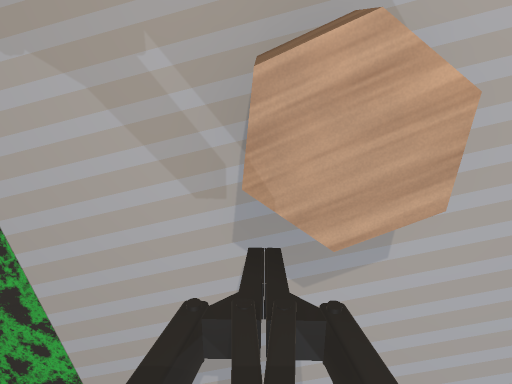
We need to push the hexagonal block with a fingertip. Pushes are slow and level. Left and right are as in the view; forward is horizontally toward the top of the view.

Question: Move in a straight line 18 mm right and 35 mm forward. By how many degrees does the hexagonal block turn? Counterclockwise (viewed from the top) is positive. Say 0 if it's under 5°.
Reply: 0
